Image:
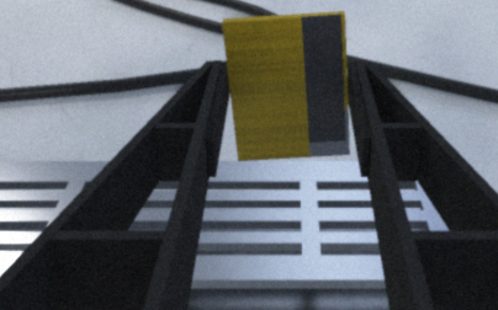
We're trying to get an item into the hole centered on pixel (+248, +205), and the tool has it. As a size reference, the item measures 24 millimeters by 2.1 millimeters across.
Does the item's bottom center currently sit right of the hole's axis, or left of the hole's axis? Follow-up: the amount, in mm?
Right, 11 mm
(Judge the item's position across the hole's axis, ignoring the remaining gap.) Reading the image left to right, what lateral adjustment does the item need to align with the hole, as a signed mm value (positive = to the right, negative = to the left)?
-11 mm
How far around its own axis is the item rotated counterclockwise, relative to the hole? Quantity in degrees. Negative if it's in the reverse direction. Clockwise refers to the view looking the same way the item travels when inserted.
0
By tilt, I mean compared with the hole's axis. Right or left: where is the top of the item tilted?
left
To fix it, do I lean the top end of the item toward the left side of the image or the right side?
Right side
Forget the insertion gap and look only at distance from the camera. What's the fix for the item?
Move it away from the camera.
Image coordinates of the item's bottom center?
(293, 156)
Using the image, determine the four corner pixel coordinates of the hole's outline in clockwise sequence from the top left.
(196, 200), (300, 200), (300, 210), (194, 210)
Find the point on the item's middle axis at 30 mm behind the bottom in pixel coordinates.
(284, 25)
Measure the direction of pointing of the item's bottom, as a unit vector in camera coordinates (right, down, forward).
[0.07, 0.89, 0.44]
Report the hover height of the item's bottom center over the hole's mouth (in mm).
23 mm
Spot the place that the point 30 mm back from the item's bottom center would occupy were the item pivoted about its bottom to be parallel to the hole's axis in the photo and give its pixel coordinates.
(294, 25)
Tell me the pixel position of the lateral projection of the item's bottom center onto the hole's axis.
(245, 123)
